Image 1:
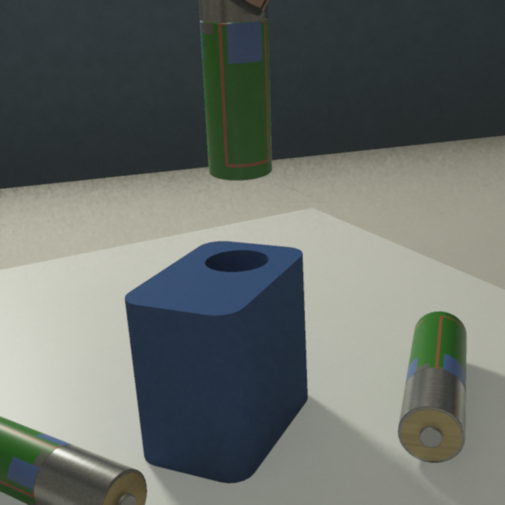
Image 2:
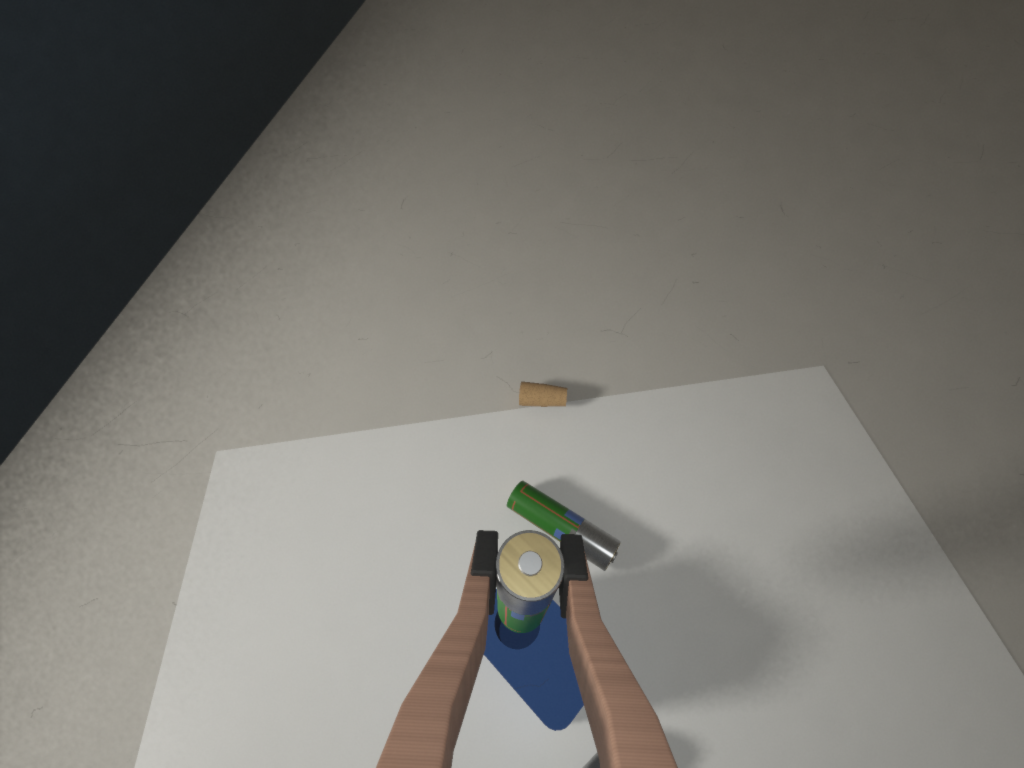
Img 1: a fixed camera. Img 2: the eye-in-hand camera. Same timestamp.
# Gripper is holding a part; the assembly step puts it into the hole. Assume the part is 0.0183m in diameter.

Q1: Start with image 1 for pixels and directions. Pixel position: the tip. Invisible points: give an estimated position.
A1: (240, 171)
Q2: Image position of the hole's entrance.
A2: (236, 260)
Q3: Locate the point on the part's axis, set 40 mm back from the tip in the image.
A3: (234, 28)
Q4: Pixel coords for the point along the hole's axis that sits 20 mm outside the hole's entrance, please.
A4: (232, 197)
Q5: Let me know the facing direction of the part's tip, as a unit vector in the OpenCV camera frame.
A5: [0.04, 0.92, 0.40]
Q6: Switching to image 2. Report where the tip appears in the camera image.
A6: (521, 606)
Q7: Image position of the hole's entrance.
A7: (517, 623)
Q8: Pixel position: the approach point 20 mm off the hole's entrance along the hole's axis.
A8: (515, 615)
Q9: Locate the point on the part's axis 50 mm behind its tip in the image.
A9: (527, 576)
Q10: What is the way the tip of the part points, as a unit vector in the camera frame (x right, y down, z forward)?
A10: [-0.02, 0.56, 0.83]
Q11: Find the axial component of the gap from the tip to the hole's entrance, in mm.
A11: 28.0 mm
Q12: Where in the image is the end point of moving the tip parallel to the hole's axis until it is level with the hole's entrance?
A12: (524, 617)
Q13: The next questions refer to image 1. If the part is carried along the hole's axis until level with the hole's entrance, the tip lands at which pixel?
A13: (246, 262)
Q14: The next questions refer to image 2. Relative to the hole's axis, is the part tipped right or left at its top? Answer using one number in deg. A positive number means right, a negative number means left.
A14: 4
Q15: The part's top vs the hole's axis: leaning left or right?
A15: right
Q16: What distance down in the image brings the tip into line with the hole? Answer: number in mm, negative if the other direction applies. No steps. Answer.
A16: 2.1
